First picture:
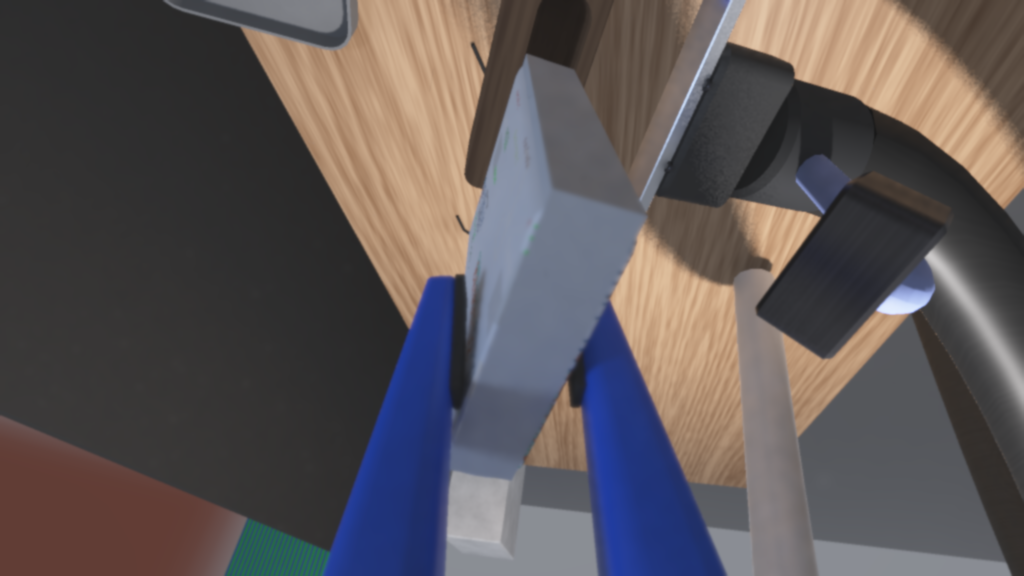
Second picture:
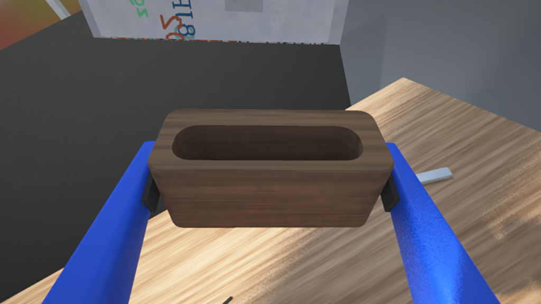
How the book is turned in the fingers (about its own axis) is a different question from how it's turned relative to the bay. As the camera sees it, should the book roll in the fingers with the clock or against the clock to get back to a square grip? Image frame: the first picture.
against the clock

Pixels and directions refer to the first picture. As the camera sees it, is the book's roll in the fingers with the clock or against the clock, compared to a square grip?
with the clock

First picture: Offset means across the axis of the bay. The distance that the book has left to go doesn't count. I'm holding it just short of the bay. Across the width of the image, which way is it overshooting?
To the left.

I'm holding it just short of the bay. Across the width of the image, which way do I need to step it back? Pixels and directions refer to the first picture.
To the right.

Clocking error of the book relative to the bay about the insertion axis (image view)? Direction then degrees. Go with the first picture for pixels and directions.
CW 2 deg

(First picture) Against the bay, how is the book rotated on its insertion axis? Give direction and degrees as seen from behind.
Clockwise 2°

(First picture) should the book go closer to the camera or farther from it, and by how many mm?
closer to the camera, 11 mm

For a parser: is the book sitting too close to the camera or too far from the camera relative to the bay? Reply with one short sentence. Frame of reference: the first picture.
It is too far from the camera.

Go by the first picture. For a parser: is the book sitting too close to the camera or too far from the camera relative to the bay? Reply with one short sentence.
It is too far from the camera.
